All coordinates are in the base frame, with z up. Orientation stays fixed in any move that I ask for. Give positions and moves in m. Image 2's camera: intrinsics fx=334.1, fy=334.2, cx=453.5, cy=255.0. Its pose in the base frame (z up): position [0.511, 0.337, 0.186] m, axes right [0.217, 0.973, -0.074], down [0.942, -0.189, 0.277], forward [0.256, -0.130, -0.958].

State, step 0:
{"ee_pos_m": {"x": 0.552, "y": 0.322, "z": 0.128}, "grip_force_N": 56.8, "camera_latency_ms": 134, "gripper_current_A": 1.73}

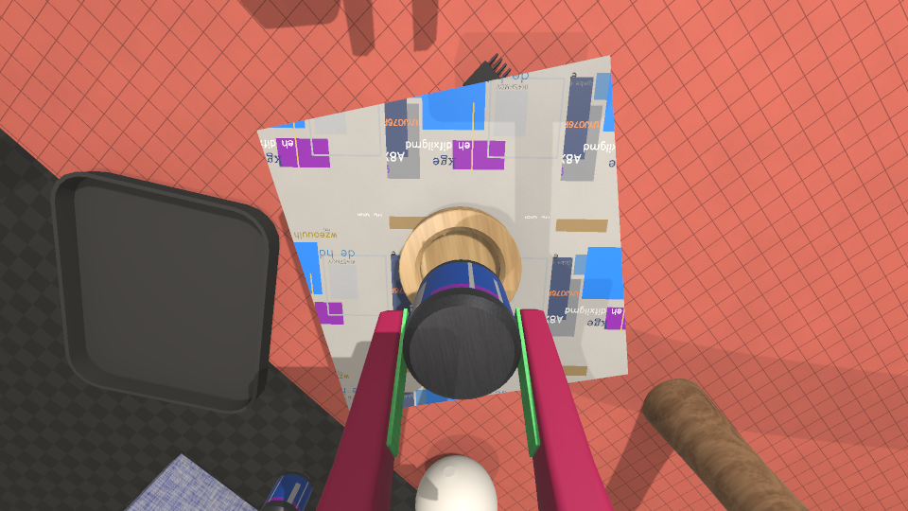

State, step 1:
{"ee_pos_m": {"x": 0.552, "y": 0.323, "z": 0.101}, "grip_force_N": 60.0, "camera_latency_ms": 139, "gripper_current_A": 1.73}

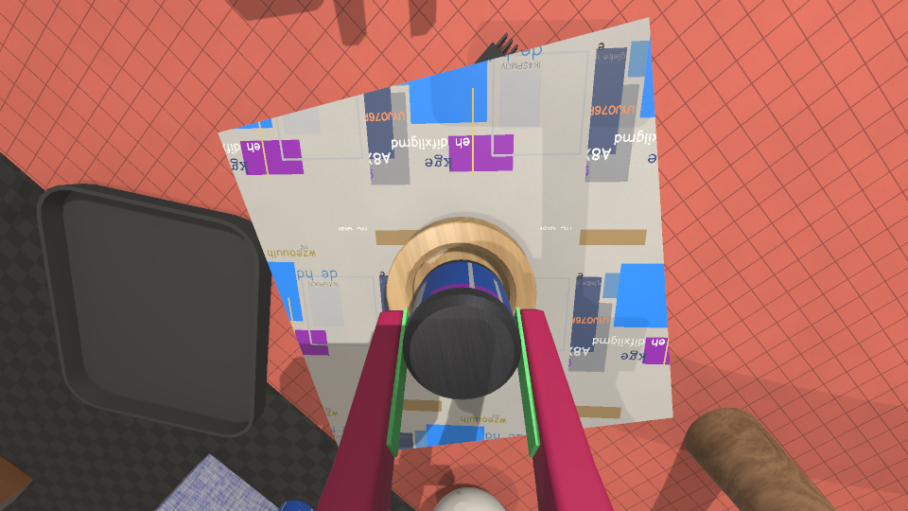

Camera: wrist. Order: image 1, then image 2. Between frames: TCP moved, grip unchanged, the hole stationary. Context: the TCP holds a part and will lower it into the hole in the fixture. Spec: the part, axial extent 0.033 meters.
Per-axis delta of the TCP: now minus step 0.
{"x": 0.000, "y": 0.001, "z": -0.027}
